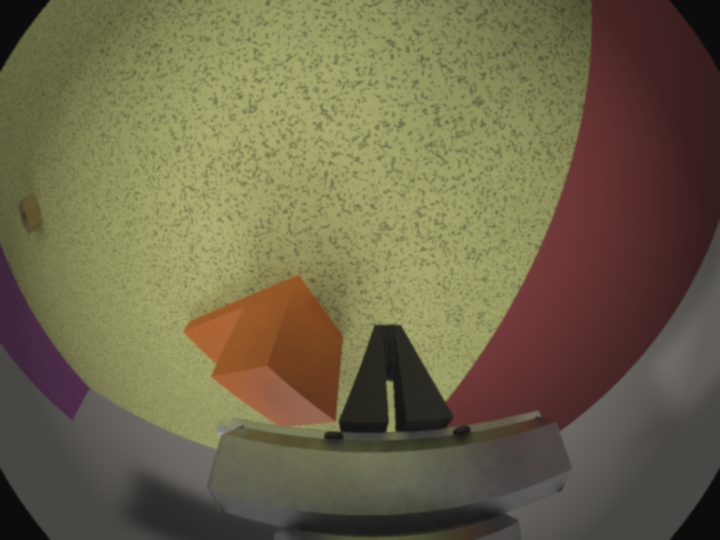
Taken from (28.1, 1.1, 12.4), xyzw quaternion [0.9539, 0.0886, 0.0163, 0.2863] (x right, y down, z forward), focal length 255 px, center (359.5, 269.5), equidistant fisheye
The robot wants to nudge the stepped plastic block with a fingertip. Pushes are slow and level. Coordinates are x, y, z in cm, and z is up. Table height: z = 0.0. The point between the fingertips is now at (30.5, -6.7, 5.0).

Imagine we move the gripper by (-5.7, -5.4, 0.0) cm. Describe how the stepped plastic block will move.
It slides along with almost no turn.
